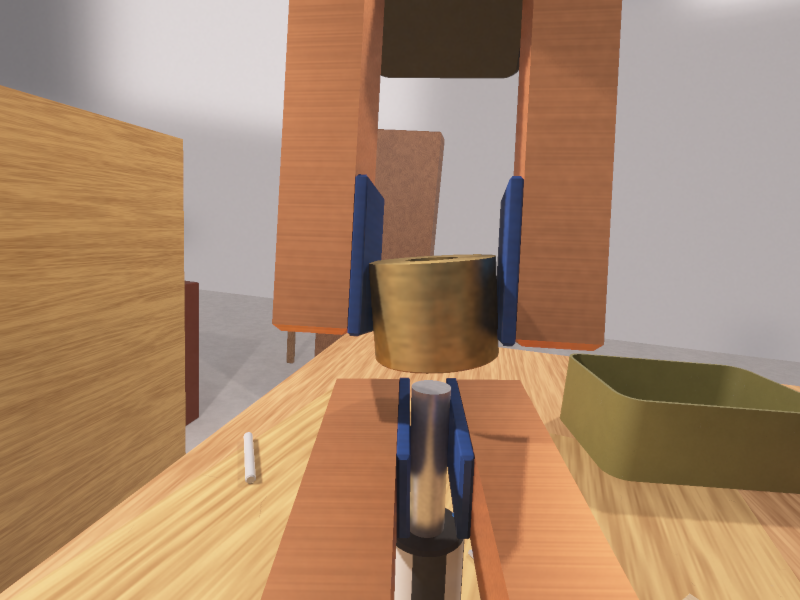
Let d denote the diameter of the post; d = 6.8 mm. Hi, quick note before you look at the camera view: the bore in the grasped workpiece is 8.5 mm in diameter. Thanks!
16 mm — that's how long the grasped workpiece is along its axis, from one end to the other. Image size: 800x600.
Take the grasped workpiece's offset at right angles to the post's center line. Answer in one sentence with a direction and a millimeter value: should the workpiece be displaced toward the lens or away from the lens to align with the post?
It should be displaced 2 mm away from the lens.
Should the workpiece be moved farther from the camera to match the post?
Yes
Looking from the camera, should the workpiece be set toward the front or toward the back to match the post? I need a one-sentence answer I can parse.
It should be set toward the back.
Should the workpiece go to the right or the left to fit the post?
It should go to the left.
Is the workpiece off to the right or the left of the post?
It's off to the right.
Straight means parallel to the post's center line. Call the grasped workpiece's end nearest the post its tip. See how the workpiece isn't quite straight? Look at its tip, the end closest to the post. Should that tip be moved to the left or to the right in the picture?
Left
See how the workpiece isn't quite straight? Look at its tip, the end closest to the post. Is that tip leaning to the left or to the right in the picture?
Right
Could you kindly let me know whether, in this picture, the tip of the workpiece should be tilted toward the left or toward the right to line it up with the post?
The tip should be tilted toward the left.
